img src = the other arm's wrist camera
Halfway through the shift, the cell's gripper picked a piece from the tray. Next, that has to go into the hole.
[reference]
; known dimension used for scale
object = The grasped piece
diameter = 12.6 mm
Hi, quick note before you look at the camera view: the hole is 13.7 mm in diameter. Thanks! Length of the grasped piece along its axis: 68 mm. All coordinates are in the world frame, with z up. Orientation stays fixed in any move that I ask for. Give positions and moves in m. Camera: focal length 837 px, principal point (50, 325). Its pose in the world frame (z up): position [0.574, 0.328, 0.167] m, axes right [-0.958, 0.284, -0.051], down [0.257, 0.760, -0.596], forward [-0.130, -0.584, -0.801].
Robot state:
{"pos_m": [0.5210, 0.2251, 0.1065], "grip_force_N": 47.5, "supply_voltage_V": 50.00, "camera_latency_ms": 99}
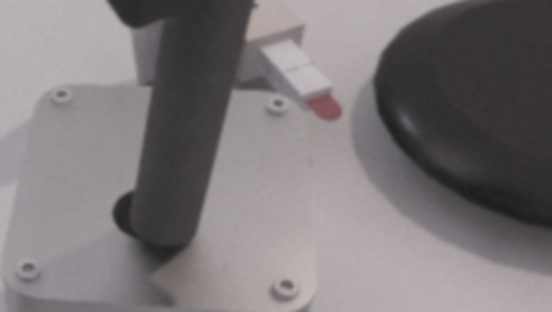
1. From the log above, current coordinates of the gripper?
[0.5210, 0.2251, 0.1065]
